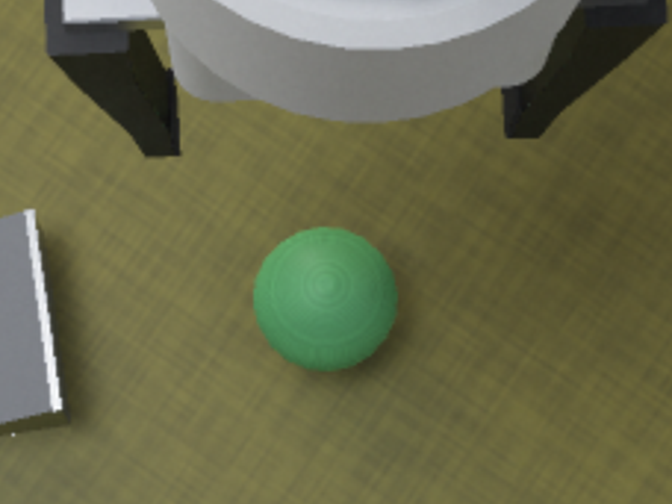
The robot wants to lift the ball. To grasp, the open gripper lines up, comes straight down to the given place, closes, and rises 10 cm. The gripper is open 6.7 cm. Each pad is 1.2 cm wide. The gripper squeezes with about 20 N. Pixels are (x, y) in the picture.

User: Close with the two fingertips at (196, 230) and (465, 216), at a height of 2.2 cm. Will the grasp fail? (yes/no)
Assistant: yes
